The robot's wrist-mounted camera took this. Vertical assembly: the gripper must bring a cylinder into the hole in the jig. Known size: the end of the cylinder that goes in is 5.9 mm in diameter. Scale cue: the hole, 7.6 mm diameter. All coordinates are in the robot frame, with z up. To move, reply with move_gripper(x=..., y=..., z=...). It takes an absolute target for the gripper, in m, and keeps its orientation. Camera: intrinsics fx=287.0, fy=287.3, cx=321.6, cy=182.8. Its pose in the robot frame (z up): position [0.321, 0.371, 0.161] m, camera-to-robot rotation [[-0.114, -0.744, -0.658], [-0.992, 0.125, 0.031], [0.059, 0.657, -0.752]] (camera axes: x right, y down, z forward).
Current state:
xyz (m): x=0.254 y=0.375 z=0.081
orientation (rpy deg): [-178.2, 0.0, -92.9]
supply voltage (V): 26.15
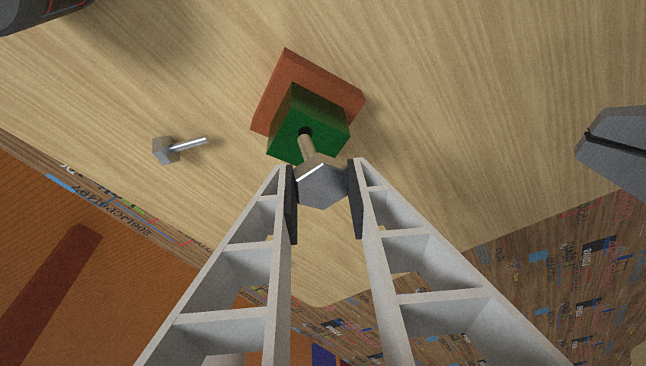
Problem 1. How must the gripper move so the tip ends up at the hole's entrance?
move_gripper(x=0.245, y=0.375, z=0.060)
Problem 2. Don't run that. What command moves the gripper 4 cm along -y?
move_gripper(x=0.254, y=0.335, z=0.081)
